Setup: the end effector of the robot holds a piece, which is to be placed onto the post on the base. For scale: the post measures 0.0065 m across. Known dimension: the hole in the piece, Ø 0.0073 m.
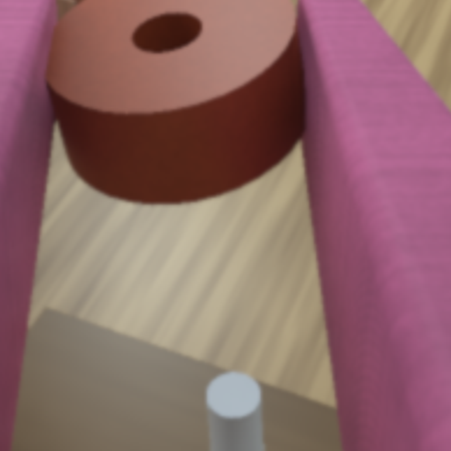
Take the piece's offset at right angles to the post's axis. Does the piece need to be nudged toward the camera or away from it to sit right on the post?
Toward it

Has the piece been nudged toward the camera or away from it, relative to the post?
Away from it

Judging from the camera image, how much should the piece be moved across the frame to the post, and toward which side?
3.0 mm toward the right

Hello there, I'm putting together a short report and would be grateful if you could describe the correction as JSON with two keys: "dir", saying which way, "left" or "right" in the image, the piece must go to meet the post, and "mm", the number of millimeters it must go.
{"dir": "right", "mm": 3.0}

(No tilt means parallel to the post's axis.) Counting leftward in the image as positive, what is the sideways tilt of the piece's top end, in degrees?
7°

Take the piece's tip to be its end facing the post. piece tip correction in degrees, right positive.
-7
